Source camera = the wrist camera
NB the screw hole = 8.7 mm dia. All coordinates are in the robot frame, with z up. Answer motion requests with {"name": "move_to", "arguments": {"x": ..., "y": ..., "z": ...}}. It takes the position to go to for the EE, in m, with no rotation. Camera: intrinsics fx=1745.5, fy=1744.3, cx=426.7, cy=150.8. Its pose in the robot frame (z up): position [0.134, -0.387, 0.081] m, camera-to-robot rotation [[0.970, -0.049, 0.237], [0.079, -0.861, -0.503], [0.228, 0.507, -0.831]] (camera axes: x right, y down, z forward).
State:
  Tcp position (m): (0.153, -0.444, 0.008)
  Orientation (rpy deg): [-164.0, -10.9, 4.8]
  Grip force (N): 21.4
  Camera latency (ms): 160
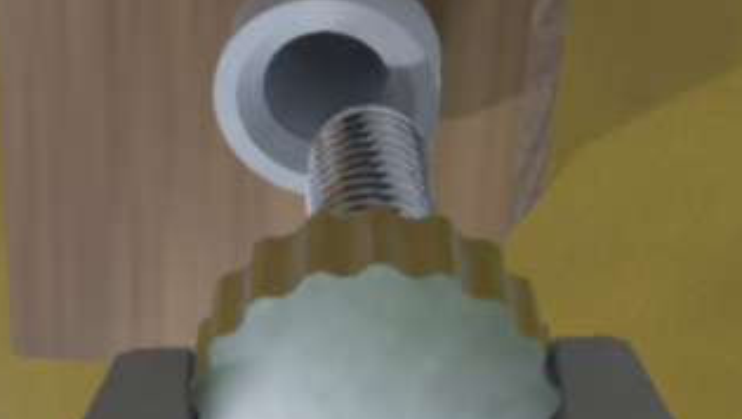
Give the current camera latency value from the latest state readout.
160 ms
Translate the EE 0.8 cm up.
{"name": "move_to", "arguments": {"x": 0.153, "y": -0.444, "z": 0.016}}
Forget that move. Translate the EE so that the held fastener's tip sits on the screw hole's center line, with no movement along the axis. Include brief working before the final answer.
Now at (0.153, -0.444, 0.008)
Move by (-0.003, 0.003, -0.001)
x: 0.153 - 0.003 = 0.150
y: -0.444 + 0.003 = -0.441
z: 0.008 - 0.001 = 0.007
=> {"name": "move_to", "arguments": {"x": 0.150, "y": -0.441, "z": 0.007}}
